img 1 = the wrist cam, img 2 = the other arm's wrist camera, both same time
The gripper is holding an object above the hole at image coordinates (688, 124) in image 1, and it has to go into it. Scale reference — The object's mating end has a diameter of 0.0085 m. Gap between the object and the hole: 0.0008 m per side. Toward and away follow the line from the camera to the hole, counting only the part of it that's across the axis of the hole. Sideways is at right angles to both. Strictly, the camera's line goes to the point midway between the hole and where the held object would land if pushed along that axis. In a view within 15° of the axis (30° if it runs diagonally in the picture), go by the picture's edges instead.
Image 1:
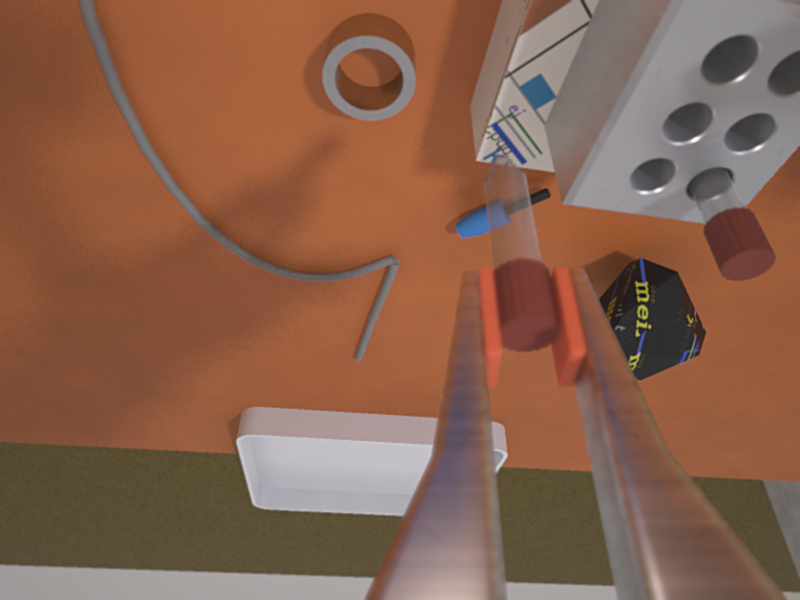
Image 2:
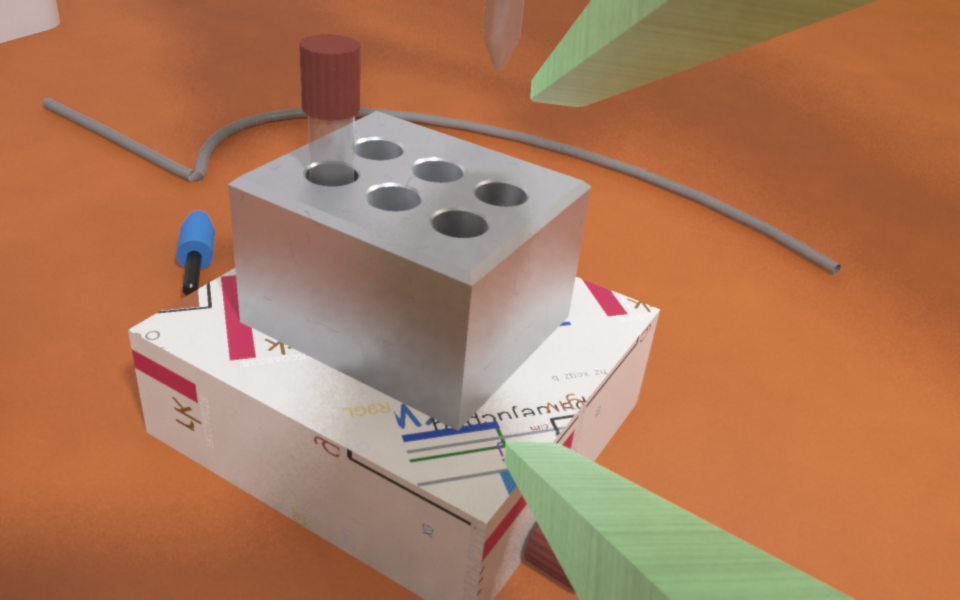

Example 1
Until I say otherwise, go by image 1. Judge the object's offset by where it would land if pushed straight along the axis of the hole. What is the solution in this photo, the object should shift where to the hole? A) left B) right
B
